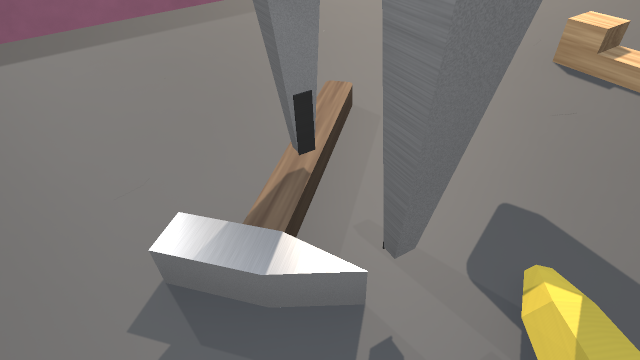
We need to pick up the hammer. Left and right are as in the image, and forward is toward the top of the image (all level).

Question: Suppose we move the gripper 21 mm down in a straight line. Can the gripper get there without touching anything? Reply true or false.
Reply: false
